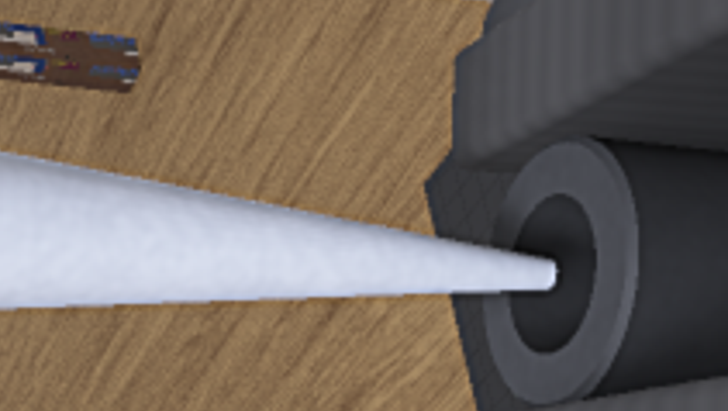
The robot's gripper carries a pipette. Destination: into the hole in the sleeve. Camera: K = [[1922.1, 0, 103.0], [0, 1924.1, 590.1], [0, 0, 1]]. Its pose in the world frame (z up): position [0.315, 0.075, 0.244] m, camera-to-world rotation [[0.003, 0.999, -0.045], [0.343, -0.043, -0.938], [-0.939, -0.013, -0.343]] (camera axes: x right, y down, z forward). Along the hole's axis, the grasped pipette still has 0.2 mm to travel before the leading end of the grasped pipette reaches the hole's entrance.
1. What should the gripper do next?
It's lined up and straight, so push it straight in.
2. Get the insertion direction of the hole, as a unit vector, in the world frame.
[0.00, 0.01, -1.00]
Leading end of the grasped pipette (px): (548, 274)
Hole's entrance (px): (550, 274)
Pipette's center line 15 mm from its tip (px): (281, 253)
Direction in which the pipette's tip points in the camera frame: [0.94, 0.01, 0.33]
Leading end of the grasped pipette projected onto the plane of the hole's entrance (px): (550, 274)
